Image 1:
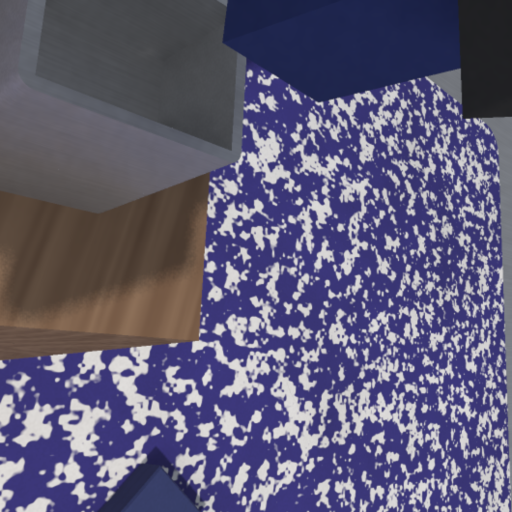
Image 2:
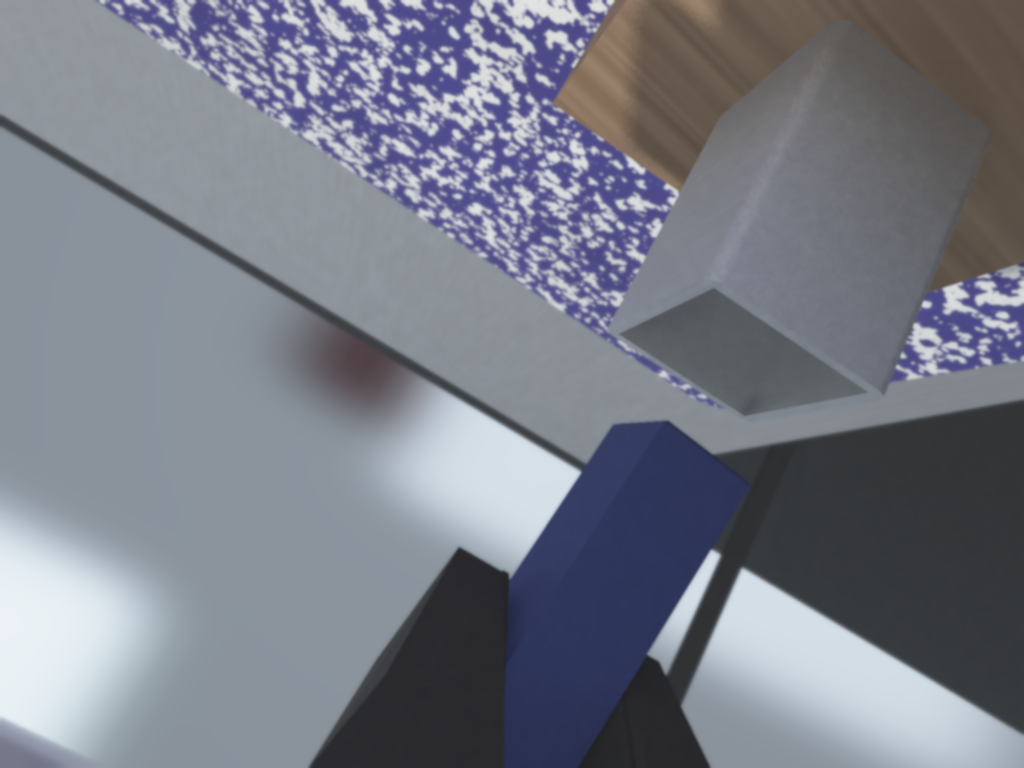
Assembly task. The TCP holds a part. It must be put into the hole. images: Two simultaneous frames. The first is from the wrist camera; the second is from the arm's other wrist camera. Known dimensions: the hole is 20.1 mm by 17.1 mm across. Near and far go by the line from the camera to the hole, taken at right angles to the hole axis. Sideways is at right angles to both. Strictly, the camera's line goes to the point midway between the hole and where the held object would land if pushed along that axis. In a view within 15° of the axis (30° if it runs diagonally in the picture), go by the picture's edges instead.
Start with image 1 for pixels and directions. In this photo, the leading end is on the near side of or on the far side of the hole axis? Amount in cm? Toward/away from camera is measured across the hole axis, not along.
0.84 cm to the far side

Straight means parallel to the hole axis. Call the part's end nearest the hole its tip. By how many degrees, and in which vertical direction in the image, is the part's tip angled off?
7.0° up

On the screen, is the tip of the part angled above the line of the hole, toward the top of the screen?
Yes

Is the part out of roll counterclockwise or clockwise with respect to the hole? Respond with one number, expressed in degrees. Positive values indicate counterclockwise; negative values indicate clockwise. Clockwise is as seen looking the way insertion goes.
0.0
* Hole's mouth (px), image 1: (154, 39)
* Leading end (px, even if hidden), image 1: (277, 27)
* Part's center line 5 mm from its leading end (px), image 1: (313, 15)
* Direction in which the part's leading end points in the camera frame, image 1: [-0.84, 0.04, 0.55]
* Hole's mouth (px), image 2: (731, 360)
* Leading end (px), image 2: (679, 450)
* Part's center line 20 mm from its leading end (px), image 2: (575, 611)
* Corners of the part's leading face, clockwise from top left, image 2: (619, 423), (668, 420), (746, 480), (688, 475)
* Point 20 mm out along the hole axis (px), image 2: (643, 543)
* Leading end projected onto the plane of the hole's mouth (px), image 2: (708, 389)
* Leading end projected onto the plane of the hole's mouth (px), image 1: (231, 53)

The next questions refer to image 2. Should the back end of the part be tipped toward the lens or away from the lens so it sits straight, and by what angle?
Toward the lens, 2.6°

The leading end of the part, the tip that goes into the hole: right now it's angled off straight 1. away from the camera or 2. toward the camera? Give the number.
2

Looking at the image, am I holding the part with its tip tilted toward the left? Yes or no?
No

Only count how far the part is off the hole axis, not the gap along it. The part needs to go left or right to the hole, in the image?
Right
